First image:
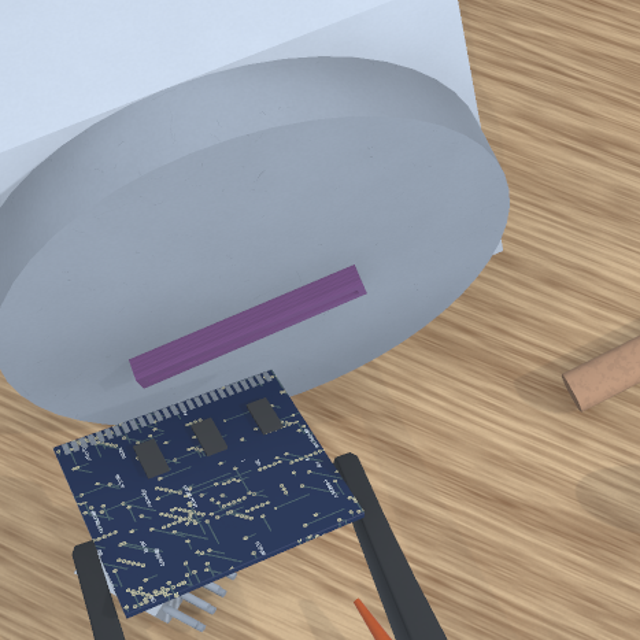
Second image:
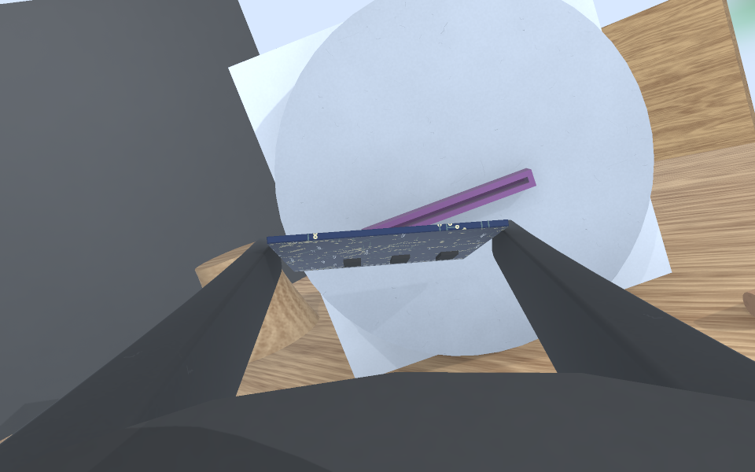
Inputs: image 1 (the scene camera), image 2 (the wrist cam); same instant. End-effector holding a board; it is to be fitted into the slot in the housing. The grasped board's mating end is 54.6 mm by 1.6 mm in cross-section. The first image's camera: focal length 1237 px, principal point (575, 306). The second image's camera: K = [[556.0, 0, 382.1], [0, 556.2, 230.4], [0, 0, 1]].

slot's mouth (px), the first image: (254, 336)
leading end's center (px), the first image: (166, 408)
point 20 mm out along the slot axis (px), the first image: (281, 405)
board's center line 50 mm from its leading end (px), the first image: (242, 547)
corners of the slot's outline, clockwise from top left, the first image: (147, 379), (356, 290), (357, 294), (150, 382)
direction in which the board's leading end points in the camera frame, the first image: [-0.54, -0.56, 0.63]
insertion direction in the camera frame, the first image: [-0.43, -0.82, 0.39]
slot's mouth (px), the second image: (447, 209)
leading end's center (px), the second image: (379, 263)
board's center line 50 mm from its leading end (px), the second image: (388, 235)
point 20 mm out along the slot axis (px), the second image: (455, 218)
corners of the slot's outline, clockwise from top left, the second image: (369, 235), (526, 177), (528, 182), (371, 240)
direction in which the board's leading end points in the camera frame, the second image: [-0.05, 0.19, 0.98]
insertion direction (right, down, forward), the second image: [0.00, -0.18, 0.98]
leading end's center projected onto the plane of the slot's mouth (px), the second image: (379, 259)
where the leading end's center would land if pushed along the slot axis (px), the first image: (161, 391)
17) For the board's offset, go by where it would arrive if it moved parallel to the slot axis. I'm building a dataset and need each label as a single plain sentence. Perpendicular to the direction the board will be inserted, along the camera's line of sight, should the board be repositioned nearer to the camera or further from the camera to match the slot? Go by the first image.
It should be repositioned nearer to the camera.
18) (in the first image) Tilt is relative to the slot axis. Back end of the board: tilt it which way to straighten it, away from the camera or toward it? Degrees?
Away from the camera, 20°
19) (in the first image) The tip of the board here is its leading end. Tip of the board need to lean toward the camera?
Yes
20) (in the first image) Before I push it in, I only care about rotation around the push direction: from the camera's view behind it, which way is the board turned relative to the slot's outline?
Clockwise
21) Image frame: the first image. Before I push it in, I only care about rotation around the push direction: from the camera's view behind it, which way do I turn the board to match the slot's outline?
Counterclockwise
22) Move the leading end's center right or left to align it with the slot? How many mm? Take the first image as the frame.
right, 25.3 mm
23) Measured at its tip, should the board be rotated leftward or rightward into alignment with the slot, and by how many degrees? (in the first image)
Rightward, 7°
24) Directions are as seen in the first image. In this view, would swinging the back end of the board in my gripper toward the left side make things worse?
No
